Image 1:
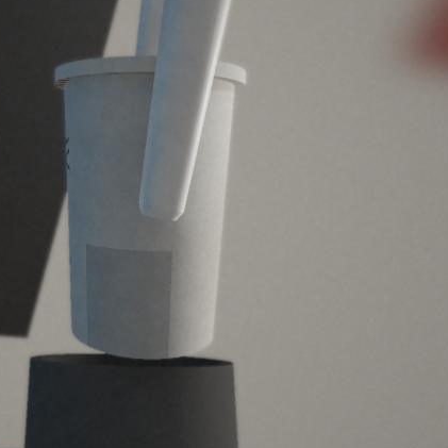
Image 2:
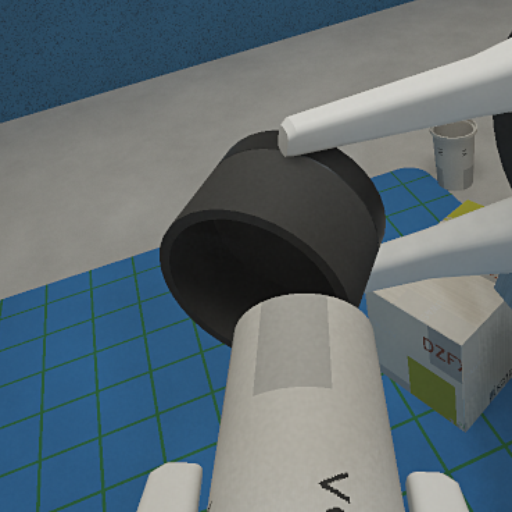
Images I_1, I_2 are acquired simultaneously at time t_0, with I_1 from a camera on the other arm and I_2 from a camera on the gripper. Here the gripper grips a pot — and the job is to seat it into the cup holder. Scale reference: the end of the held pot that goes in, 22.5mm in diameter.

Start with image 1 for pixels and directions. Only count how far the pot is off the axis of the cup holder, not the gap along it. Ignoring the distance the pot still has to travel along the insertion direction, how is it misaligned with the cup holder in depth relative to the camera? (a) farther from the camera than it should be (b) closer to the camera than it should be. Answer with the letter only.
b
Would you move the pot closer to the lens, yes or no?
No
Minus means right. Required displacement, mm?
1.9 mm
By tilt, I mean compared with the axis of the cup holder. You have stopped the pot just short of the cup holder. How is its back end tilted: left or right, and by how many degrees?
Right, 2°
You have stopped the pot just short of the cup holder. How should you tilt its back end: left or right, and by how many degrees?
Left, 2°
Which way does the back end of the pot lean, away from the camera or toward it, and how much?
Toward the camera, 21 degrees.
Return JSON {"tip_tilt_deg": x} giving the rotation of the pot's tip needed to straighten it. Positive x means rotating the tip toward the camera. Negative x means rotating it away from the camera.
{"tip_tilt_deg": 21}
